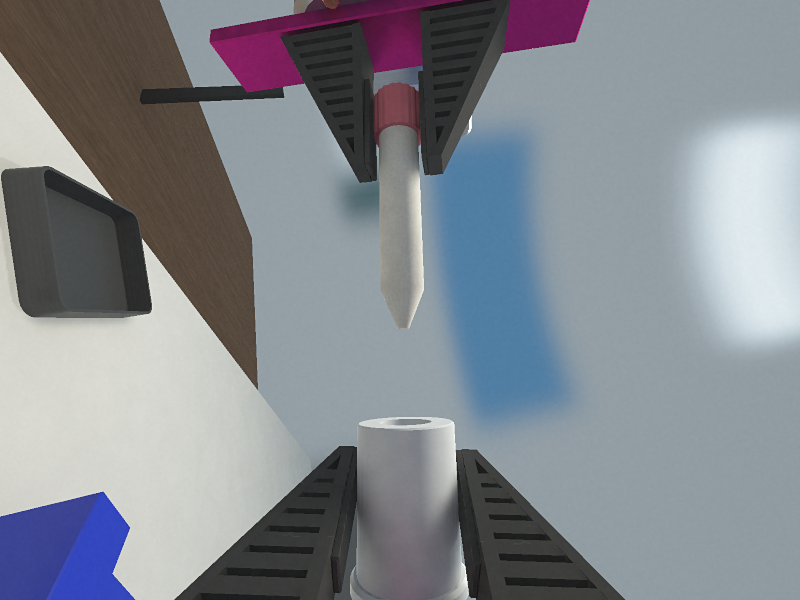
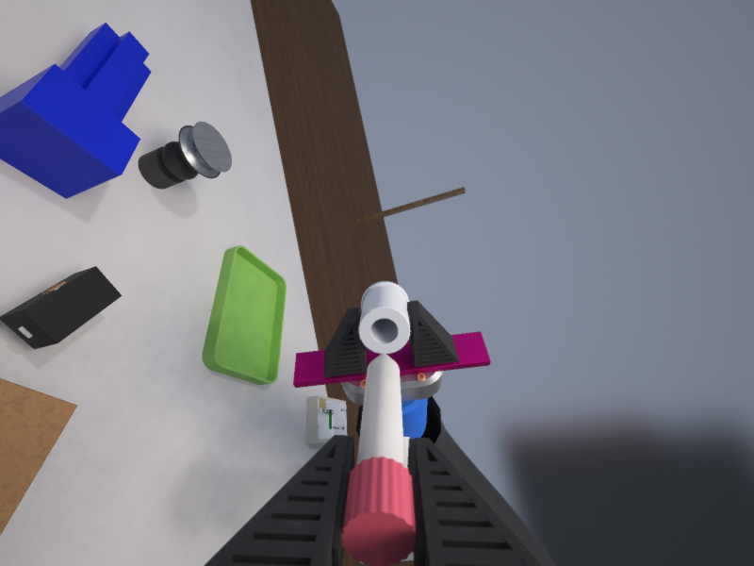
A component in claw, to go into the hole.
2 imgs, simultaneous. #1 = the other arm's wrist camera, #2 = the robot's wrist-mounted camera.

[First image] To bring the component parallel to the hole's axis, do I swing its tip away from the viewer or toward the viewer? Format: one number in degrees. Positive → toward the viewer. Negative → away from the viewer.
0
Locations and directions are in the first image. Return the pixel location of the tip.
[403, 328]
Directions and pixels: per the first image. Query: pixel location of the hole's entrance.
[405, 421]
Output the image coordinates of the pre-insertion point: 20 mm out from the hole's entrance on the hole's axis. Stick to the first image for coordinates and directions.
[403, 343]
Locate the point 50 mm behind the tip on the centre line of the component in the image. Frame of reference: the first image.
[399, 164]
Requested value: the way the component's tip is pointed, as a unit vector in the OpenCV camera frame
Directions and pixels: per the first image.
[0.02, 0.98, -0.22]
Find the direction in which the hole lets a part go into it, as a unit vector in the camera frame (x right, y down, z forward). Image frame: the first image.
[0.02, 0.97, -0.22]
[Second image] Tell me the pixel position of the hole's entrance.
[384, 331]
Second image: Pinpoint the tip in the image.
[383, 356]
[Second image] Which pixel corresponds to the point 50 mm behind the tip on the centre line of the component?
[381, 452]
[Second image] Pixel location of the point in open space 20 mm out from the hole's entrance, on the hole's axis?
[383, 351]
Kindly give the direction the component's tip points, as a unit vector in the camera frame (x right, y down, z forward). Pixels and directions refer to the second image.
[0.03, -0.29, 0.96]
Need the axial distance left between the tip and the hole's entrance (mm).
24.1 mm
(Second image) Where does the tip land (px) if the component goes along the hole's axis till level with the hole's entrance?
[384, 331]
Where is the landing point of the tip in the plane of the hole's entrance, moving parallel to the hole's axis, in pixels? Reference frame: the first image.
[405, 421]
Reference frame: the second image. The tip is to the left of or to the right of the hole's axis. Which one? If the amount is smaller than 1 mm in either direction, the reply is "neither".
neither
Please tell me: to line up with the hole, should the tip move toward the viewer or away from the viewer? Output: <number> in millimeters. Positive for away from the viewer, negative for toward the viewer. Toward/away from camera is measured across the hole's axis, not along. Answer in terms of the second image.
0.1
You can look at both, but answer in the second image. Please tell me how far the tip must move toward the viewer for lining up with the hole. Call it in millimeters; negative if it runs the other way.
-0.1
